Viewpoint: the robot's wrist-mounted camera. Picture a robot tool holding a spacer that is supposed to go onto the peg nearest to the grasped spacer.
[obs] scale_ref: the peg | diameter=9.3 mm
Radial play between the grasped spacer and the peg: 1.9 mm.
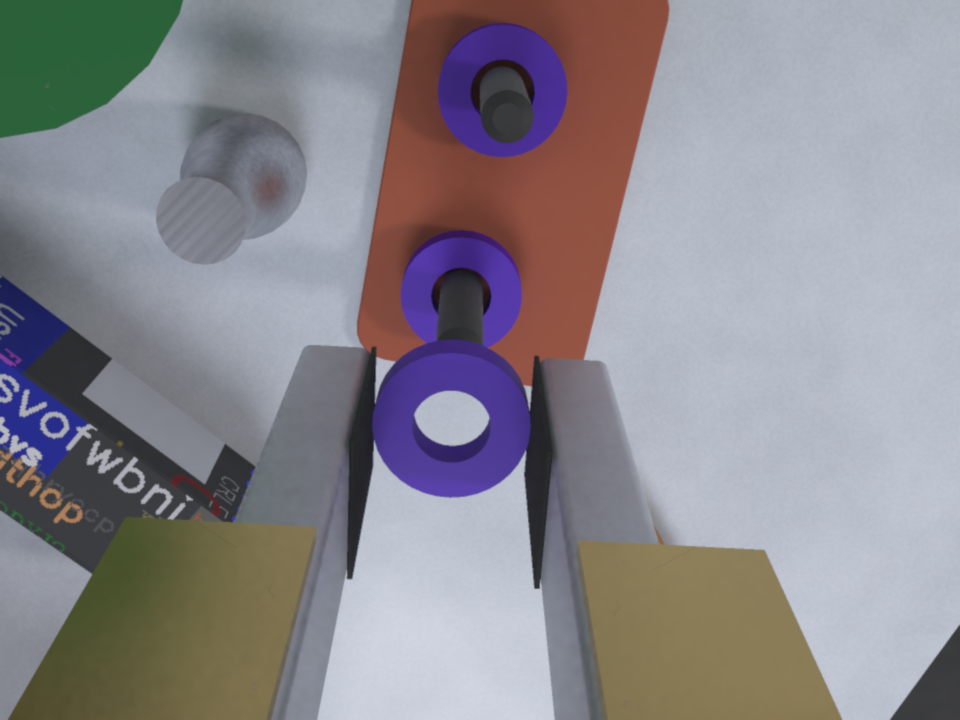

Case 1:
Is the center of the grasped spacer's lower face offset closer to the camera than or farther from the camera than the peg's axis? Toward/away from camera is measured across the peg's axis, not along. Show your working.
Leading end at (452, 411), peg at (459, 353)
Gap along the axis ≈ 18.8 mm
Pushed straight on, it lands at (454, 371)
Its miss has a component of 17.7 px farther from the camera
Scale that way ≈ 4.97 px/mm
Offset = 17.7 / 4.97 = 3.6 mm
=> Farther
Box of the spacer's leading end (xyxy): [375, 339, 528, 479]
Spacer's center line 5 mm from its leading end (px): (451, 422)
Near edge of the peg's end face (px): (459, 340)
